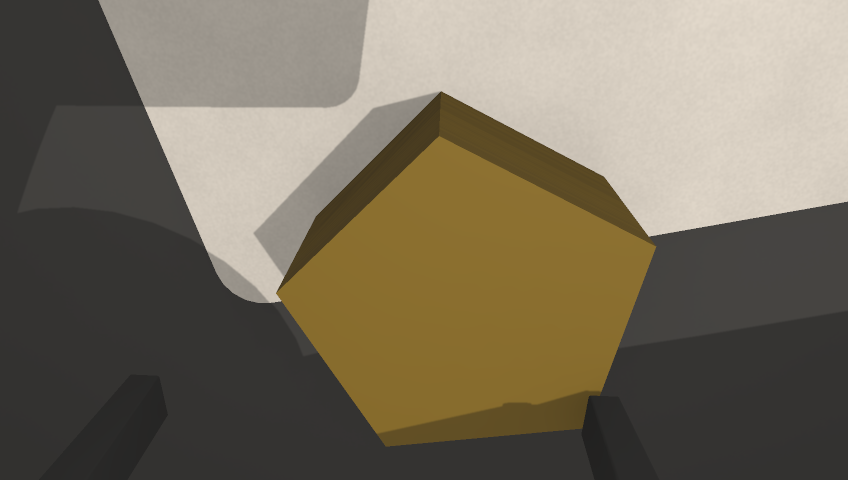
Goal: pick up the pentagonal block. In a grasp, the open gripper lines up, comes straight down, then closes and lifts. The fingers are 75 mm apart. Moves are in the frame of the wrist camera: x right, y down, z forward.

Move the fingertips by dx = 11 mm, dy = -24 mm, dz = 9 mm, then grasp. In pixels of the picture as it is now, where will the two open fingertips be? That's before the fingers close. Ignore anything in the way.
(241, 259) and (629, 275)

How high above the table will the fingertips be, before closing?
14 mm

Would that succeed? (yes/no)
yes
